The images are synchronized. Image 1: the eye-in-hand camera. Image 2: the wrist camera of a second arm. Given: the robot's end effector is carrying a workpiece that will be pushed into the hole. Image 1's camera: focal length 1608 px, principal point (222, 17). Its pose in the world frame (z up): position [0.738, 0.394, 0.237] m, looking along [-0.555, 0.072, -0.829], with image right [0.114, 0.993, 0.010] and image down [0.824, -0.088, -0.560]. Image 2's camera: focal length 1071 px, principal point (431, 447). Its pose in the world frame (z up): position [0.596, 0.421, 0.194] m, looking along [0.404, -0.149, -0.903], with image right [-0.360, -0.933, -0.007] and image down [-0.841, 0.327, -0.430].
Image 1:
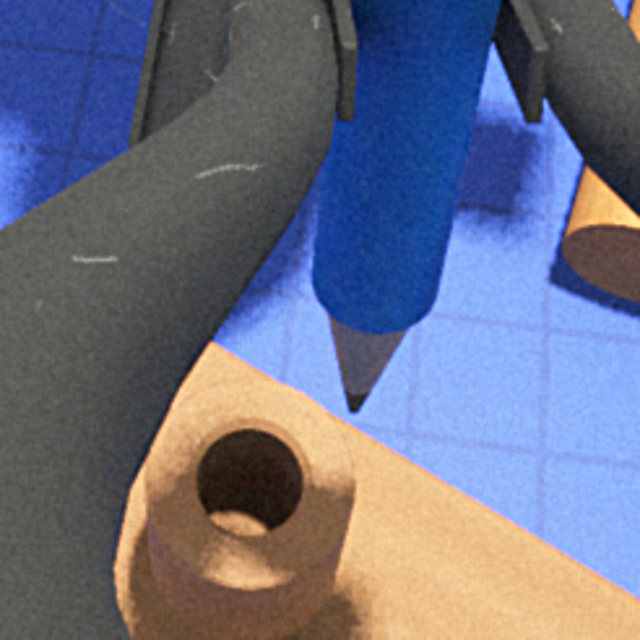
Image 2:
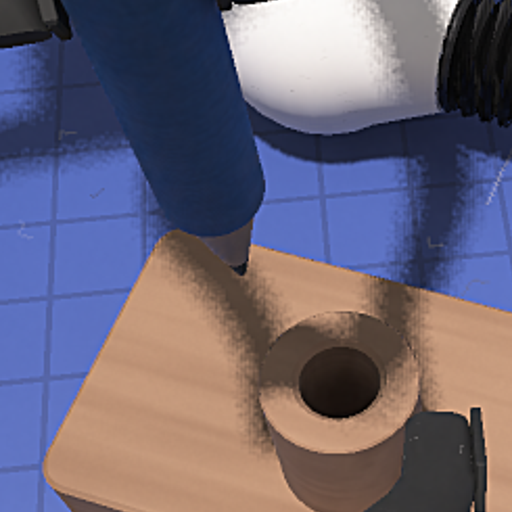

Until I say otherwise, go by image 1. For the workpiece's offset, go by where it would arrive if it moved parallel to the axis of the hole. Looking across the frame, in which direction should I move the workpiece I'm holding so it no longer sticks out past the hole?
To the left.
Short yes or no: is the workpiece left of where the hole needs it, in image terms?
No
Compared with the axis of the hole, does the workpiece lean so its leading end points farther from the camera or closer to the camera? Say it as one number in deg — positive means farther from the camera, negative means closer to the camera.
-11
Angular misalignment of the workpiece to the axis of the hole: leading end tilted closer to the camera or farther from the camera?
closer
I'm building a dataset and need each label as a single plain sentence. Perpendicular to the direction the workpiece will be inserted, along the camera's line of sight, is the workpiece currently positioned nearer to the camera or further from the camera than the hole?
It is positioned nearer to the camera.
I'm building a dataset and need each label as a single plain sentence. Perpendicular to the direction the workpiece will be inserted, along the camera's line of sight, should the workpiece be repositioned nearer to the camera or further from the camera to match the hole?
It should be repositioned further from the camera.
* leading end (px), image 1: (353, 409)
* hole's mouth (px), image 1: (250, 478)
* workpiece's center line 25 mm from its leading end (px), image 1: (377, 264)
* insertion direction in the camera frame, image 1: [-0.01, 0.56, 0.83]
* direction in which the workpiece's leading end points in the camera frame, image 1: [-0.03, 0.71, 0.71]
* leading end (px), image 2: (241, 271)
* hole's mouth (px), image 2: (339, 379)
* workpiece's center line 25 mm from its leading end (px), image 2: (207, 176)
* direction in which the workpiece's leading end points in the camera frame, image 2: [-0.02, 0.25, 0.97]
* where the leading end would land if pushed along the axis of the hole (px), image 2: (273, 380)
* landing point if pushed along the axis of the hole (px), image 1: (334, 498)
